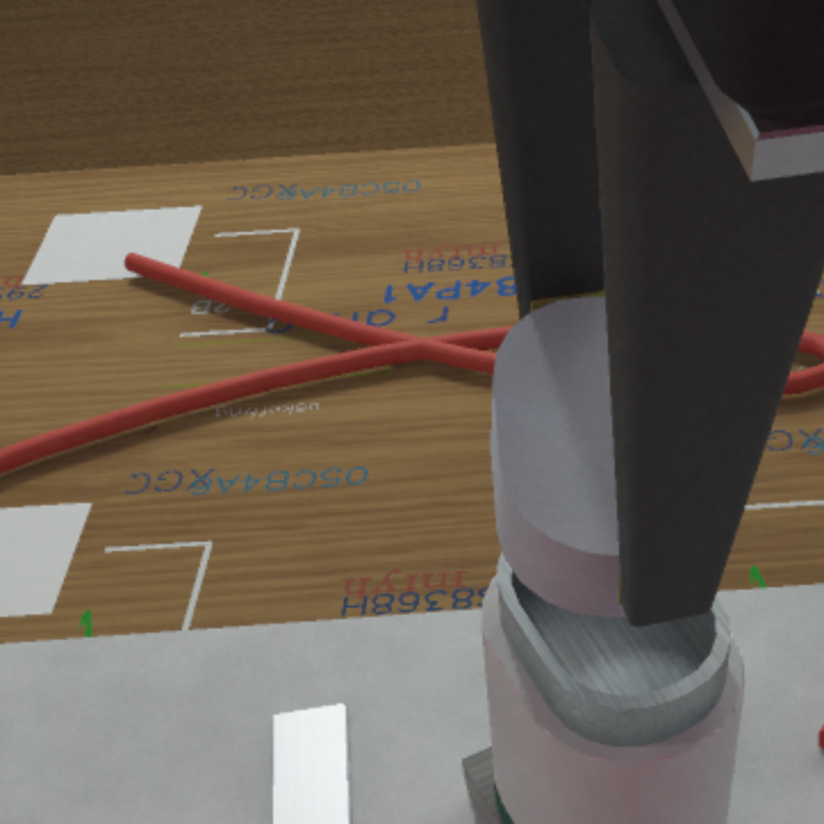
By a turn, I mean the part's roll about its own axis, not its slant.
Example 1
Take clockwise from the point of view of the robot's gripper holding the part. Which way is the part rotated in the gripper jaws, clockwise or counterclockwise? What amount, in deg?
clockwise, 11 degrees
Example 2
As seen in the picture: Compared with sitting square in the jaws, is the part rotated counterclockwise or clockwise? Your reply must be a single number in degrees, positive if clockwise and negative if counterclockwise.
11
